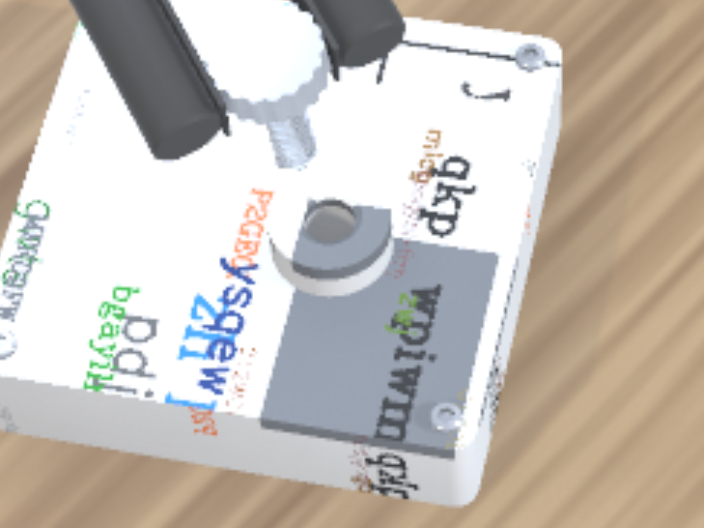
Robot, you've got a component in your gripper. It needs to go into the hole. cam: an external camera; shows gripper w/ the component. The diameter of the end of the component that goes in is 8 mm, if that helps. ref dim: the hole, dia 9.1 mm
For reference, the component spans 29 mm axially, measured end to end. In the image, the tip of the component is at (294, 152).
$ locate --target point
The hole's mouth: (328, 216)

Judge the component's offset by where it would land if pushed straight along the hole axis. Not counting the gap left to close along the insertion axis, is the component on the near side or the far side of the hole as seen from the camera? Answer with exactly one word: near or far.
near
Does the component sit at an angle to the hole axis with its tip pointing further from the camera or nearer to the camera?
further
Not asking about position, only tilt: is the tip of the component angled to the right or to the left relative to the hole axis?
right
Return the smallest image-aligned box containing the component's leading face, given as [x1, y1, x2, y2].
[271, 133, 317, 172]
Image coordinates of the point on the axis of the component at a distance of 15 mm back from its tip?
(279, 102)
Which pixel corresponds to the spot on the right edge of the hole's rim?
(355, 213)
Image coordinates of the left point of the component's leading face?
(271, 156)
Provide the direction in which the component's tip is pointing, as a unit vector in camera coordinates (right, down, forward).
[0.12, 0.46, 0.88]
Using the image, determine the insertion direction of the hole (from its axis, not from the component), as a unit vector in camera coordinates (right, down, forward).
[0.03, 0.50, 0.87]
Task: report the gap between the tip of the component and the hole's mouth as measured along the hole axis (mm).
24
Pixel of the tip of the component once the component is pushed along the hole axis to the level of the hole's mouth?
(305, 234)
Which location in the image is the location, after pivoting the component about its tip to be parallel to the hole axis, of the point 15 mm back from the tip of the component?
(287, 98)
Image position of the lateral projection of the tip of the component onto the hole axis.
(318, 134)
